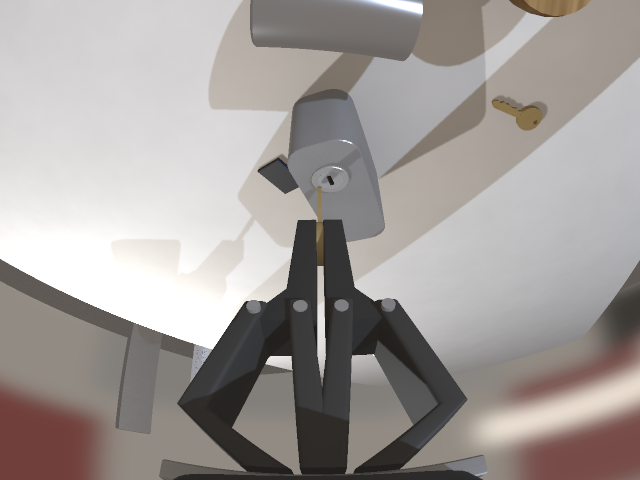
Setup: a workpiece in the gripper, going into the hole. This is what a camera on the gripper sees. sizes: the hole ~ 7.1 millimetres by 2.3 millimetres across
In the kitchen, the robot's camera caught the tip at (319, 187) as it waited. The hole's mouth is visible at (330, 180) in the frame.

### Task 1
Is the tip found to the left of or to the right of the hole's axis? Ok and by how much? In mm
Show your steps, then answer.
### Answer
Tip at (319, 187), hole at (330, 180)
Gap along the axis ≈ 1.8 mm
Pushed straight in, it lands at (319, 185)
Its miss has a component of 11.3 px to the left
Scale that way ≈ 1.95 px/mm
Offset = 11.3 / 1.95 = 5.8 mm
=> Left, 5.8 mm
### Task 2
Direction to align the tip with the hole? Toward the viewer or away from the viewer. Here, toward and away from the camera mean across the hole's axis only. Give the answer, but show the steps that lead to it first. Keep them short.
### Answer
Tip at (319, 187), hole at (330, 180)
Gap along the axis ≈ 1.8 mm
Pushed straight in, it lands at (319, 185)
Its miss has a component of 4.4 px away from the viewer
Scale that way ≈ 1.32 px/mm
Offset = 4.4 / 1.32 = 3.3 mm
=> Toward
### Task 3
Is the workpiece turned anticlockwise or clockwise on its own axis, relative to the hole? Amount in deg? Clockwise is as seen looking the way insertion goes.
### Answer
Clockwise, 19 deg
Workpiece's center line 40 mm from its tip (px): (320, 255)
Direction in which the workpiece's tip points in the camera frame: [-0.01, -0.83, 0.56]
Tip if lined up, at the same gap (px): (330, 183)
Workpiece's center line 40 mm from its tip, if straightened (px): (320, 255)
